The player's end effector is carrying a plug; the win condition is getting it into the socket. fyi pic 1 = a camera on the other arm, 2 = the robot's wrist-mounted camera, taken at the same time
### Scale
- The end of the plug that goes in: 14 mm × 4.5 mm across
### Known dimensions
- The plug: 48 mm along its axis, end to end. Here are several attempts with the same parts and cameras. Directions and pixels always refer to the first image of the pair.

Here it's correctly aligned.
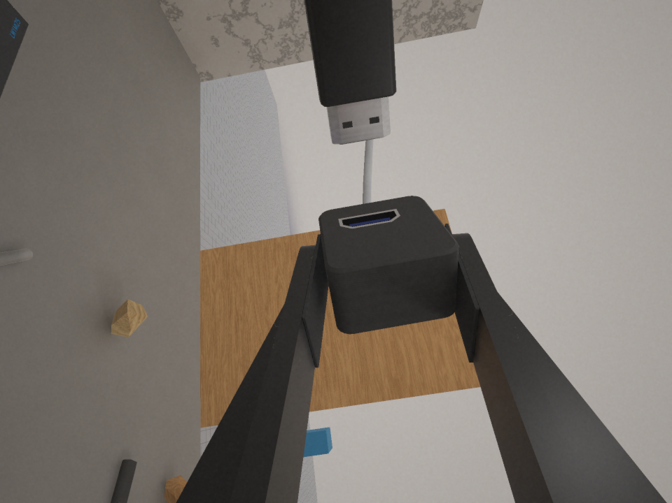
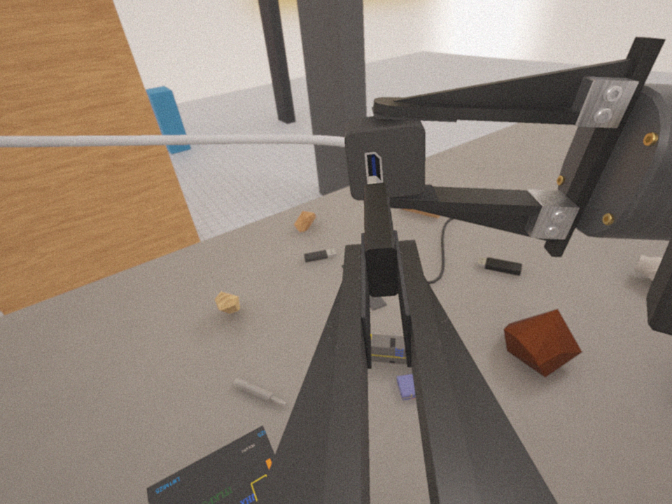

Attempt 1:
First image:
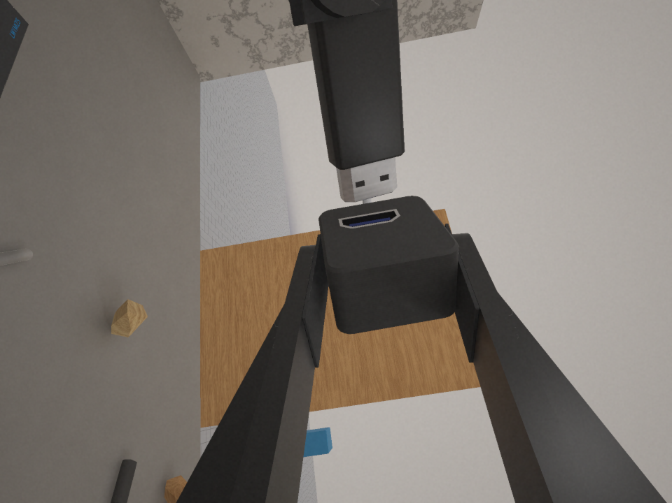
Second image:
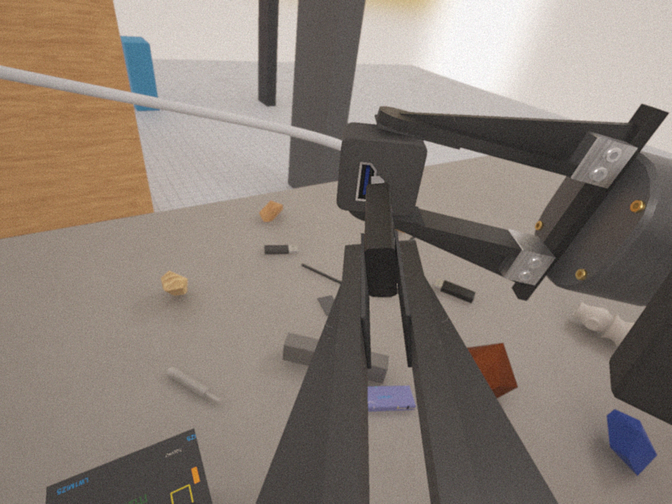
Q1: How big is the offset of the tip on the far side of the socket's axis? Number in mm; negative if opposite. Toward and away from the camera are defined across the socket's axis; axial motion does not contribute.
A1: -4.5
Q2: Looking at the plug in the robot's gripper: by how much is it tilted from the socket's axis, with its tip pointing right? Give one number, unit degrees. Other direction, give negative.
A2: 0
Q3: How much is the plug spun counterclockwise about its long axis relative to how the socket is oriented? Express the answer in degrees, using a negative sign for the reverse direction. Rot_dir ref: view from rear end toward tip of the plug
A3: 12
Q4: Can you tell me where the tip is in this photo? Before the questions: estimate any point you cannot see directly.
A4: [370, 194]
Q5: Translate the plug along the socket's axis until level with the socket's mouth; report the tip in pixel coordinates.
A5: [373, 227]

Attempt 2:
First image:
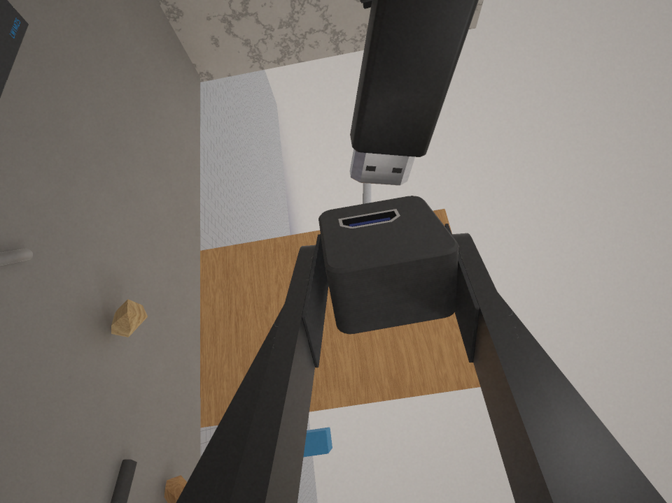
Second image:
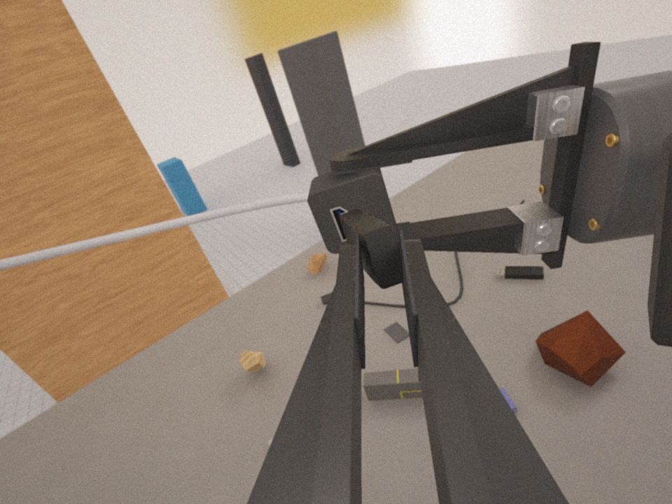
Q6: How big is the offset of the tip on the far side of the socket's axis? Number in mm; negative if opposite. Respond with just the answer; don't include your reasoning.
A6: -3.4
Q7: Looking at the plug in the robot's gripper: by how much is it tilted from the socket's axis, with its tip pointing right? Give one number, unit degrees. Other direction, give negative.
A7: -16
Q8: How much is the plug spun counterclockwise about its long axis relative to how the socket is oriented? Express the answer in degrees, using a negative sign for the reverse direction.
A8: -3
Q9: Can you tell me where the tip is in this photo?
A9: [378, 179]
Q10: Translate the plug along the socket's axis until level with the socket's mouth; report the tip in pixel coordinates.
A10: [382, 224]

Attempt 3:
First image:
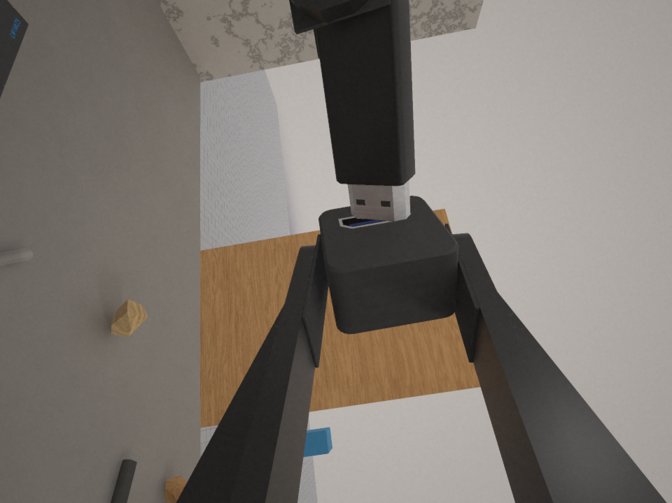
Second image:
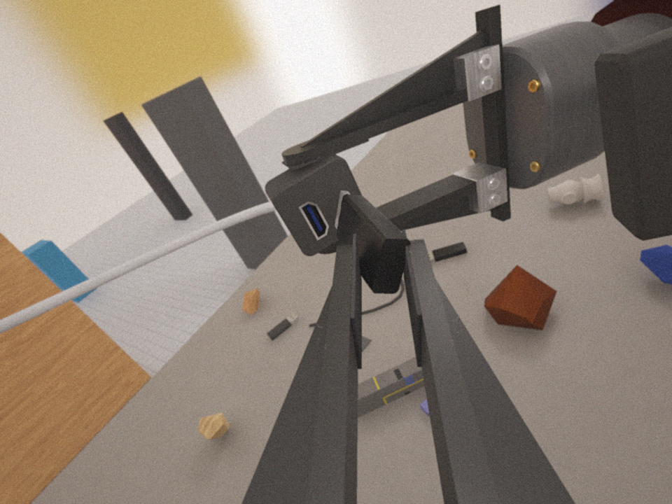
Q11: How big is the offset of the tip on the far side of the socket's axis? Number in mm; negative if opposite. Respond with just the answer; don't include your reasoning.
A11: -10.4
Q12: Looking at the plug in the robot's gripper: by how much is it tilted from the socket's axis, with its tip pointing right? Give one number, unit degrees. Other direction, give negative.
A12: 0
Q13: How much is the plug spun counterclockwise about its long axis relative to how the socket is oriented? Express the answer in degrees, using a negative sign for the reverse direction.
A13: -35
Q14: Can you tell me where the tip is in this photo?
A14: [378, 216]
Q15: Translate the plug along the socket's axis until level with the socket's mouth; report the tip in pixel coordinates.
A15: [380, 238]

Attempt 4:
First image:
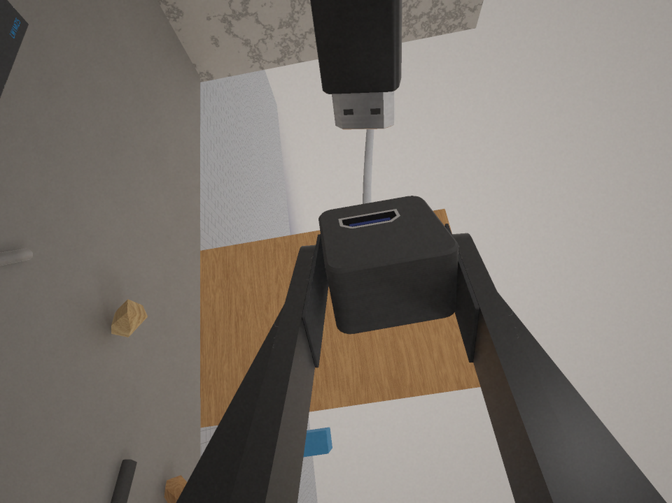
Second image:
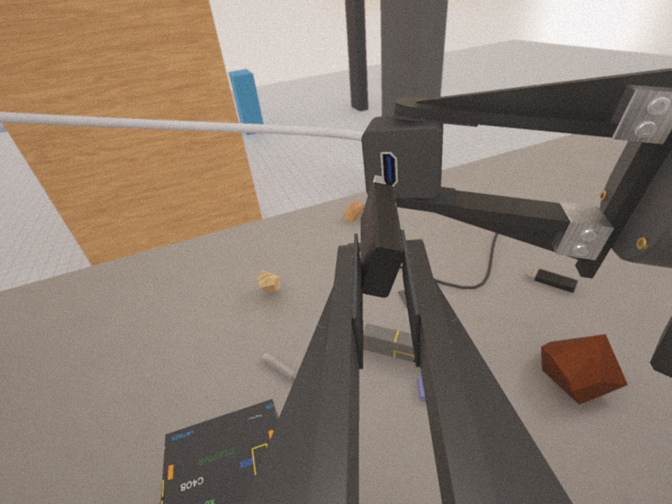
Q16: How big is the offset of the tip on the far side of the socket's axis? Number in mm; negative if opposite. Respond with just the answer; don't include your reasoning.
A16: 1.8
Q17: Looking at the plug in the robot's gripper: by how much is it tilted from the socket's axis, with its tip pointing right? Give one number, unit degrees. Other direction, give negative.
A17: -2
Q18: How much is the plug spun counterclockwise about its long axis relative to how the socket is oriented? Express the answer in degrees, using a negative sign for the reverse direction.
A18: -20
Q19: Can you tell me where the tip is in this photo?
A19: [364, 125]
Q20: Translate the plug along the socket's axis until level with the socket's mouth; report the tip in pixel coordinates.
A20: [373, 216]
